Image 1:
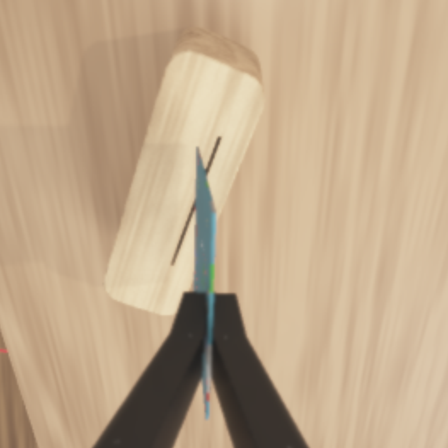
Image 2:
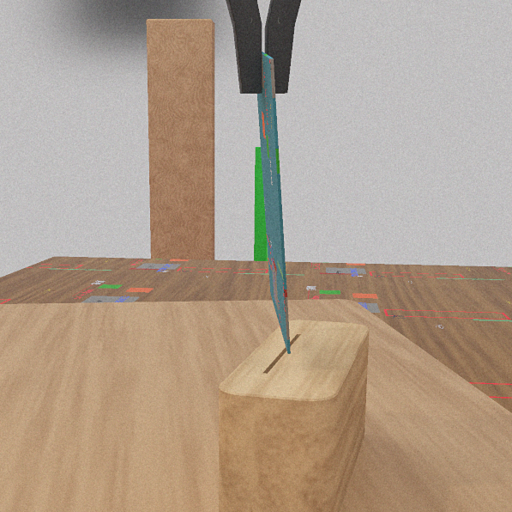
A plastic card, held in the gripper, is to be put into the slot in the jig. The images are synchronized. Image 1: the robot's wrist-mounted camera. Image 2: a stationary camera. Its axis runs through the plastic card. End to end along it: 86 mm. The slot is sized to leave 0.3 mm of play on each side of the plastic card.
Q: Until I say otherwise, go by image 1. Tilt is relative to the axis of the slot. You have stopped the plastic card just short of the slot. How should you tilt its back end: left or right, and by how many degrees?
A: Left, 4°
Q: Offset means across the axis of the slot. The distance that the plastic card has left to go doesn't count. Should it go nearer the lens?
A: Yes
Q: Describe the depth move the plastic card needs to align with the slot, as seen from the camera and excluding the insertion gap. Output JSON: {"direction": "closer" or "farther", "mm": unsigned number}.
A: {"direction": "closer", "mm": 2.5}
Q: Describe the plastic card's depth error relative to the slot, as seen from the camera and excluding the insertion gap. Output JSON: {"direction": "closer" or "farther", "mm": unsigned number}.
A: {"direction": "farther", "mm": 2.5}
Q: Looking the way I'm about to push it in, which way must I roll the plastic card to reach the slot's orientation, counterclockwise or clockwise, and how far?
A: Clockwise, 18°.
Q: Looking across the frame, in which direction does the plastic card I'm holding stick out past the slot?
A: To the right.
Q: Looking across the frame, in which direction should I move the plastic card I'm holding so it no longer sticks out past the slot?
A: To the left.
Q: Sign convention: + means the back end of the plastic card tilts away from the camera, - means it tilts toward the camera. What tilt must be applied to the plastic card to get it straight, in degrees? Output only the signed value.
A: +10
